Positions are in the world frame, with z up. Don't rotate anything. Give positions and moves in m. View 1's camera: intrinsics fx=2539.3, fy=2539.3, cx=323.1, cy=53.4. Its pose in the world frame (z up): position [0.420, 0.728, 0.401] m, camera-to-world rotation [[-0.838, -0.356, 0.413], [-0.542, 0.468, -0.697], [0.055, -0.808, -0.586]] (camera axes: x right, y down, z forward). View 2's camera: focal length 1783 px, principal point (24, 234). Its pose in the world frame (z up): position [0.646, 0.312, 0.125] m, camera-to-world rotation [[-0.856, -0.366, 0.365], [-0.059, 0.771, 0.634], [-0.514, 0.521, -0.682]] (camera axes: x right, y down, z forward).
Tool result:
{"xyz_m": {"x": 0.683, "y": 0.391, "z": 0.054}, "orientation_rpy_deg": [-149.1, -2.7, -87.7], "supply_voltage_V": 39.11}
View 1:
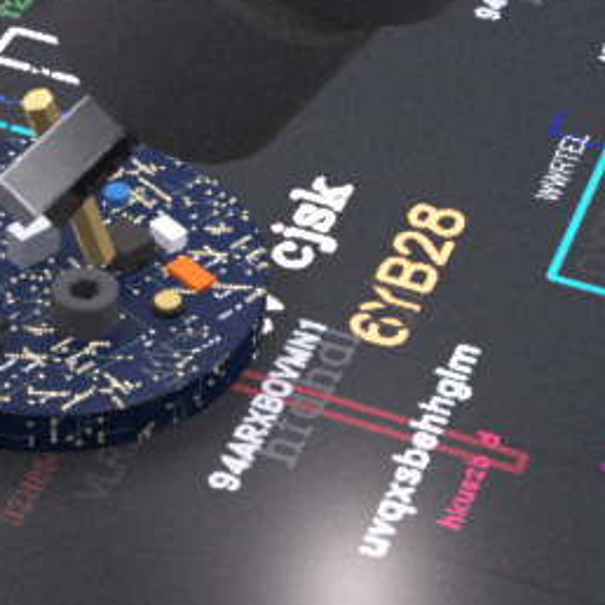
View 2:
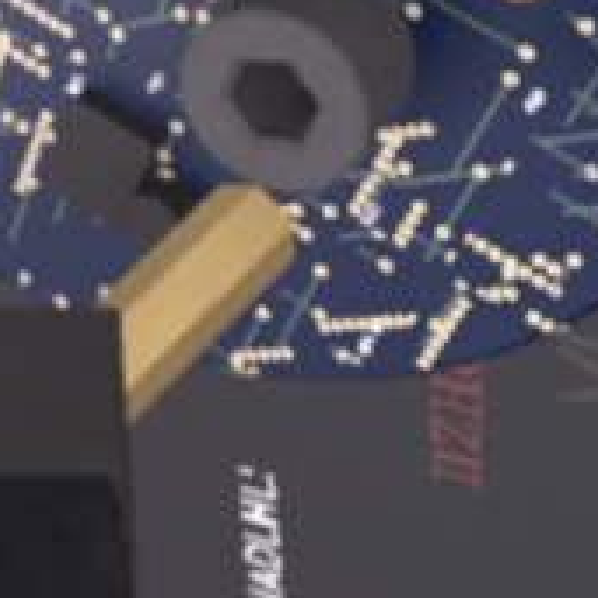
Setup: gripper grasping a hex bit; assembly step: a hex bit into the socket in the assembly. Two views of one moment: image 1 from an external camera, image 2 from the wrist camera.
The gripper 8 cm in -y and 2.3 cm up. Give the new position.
{"x": 0.683, "y": 0.311, "z": 0.077}
